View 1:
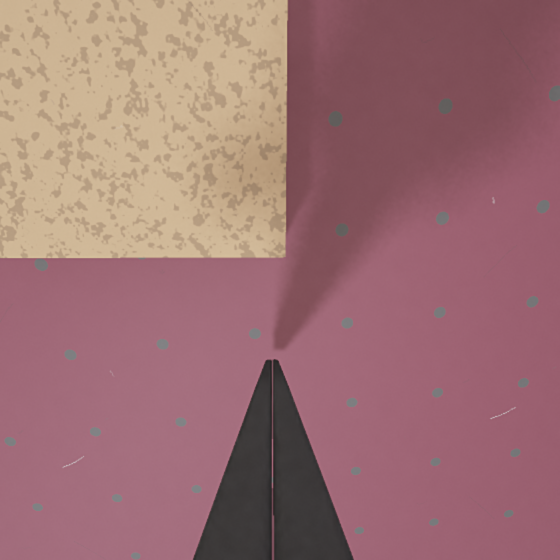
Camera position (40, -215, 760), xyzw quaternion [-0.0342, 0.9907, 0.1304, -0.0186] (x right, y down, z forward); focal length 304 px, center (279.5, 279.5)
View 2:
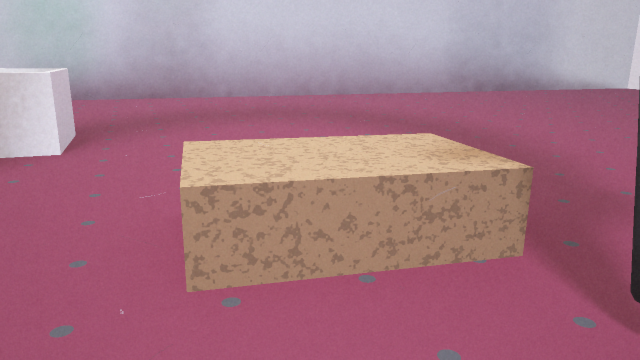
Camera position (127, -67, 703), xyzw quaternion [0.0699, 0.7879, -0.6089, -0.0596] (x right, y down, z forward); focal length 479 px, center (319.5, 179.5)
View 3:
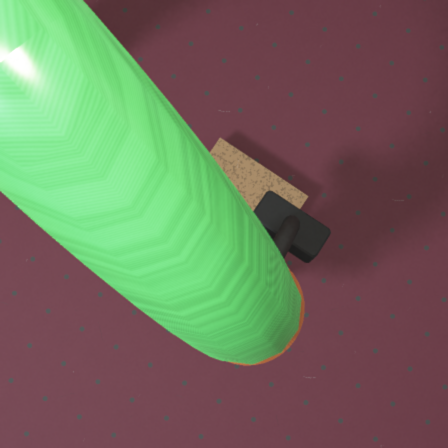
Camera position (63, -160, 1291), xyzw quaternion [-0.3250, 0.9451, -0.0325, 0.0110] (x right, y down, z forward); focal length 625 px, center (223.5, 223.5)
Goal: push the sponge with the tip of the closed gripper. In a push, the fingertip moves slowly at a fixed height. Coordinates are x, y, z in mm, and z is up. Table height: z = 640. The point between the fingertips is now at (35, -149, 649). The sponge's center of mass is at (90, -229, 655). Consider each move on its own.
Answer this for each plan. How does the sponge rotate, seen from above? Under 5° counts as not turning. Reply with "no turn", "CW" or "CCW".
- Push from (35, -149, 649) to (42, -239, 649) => CCW
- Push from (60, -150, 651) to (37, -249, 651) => CCW
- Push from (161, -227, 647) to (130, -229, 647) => no turn
